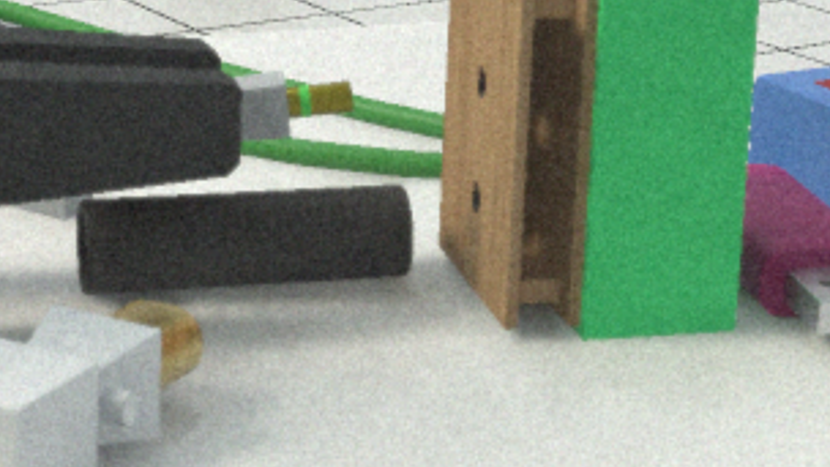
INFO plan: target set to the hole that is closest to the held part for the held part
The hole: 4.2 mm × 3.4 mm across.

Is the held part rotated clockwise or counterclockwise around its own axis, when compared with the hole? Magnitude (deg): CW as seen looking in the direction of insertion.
Unclear from this view: somewhere between 26.0 degrees clockwise and 14.0 degrees counterclockwise. A closer look or another angle would help.
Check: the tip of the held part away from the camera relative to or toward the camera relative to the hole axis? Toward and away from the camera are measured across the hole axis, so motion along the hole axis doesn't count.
Away
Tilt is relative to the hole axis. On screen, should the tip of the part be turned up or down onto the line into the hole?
down
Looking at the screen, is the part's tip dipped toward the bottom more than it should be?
No
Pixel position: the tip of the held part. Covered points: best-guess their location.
[351, 96]
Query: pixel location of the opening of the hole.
[481, 81]
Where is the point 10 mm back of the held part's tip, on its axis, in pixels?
[273, 105]
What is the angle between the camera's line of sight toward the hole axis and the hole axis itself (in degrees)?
73.4 degrees
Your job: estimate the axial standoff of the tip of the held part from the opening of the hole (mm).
17 mm
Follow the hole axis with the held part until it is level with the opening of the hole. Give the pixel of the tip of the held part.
[476, 92]
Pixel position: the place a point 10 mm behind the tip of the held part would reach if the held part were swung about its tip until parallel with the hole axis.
[274, 98]
